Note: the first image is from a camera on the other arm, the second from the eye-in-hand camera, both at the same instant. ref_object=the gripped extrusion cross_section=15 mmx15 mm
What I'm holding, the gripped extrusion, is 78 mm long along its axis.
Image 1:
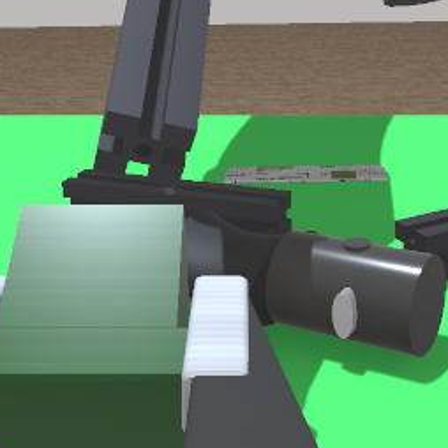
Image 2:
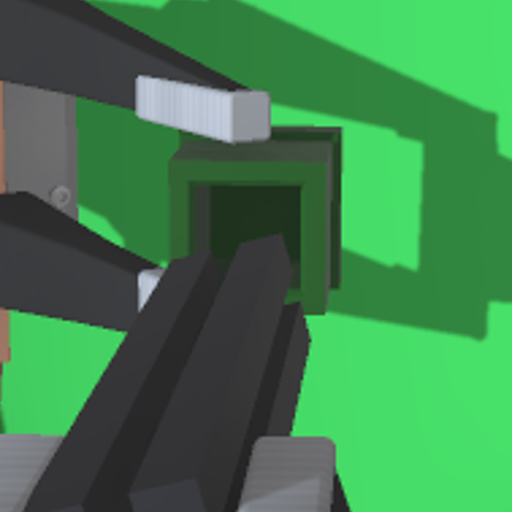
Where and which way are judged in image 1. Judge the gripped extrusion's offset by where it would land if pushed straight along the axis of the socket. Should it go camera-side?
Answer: Yes.
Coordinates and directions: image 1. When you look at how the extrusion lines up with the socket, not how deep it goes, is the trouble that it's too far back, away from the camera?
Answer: Yes
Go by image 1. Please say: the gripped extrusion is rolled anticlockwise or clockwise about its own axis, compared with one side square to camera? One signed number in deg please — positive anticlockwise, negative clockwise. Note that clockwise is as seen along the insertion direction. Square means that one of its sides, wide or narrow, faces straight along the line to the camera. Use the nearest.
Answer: +5
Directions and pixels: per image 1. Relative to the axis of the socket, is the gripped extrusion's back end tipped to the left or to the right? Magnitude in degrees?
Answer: Right, 2°
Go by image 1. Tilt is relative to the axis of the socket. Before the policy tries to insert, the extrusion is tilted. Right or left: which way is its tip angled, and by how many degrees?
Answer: Left, 2 degrees
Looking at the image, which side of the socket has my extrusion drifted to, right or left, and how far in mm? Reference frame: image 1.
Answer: Right, 3.5 mm
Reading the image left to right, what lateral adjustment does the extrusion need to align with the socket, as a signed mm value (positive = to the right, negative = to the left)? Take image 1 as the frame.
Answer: -3.5 mm
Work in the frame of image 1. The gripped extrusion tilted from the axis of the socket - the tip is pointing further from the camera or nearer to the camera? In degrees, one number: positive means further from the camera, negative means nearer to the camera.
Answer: +1
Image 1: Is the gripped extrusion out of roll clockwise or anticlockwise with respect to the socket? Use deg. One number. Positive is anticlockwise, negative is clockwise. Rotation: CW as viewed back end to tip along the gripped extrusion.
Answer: +15
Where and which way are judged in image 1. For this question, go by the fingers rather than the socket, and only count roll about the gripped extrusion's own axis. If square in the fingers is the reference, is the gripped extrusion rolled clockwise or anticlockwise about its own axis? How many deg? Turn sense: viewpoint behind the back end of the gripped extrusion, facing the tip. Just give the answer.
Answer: Anticlockwise, 15°
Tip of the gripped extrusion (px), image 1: [143, 150]
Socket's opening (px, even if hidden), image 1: [109, 255]
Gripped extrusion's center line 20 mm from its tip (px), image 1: [156, 70]
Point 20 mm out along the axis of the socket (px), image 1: [121, 158]
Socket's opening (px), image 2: [247, 238]
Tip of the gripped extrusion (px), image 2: [241, 300]
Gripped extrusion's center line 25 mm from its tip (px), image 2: [216, 363]
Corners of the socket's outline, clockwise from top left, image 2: [194, 185], [301, 187], [300, 291], [194, 289]
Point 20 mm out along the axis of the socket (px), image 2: [233, 270]
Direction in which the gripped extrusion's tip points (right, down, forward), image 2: [0.02, -0.20, 0.98]
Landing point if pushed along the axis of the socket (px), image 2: [256, 260]
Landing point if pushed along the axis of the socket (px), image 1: [132, 260]
